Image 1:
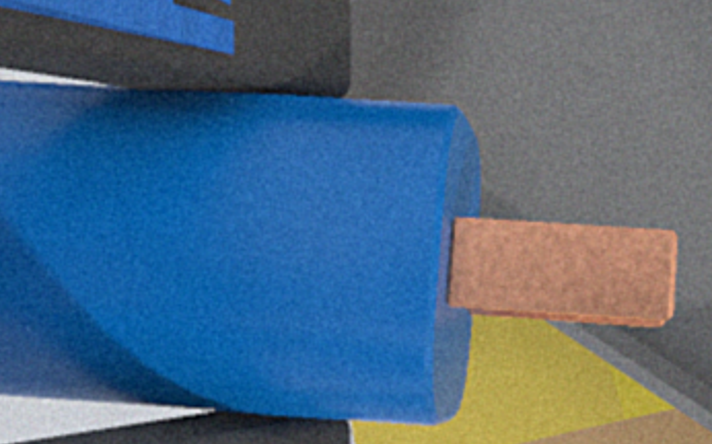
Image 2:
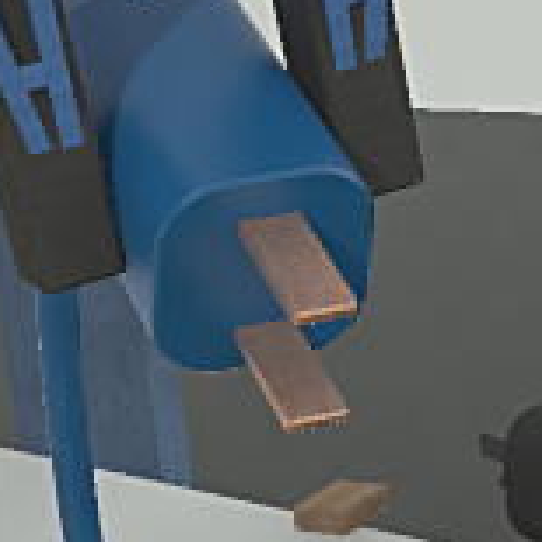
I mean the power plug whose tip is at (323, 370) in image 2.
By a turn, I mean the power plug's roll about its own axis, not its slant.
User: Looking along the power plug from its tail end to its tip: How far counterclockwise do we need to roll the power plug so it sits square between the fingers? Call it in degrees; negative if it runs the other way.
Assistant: -6
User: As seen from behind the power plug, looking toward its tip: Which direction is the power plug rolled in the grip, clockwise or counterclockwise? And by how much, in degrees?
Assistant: Counterclockwise, 6°
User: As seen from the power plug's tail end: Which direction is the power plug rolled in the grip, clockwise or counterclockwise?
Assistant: Counterclockwise
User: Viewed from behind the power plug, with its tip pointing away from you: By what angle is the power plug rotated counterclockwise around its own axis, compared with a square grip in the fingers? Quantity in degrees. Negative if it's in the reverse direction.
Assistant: 6
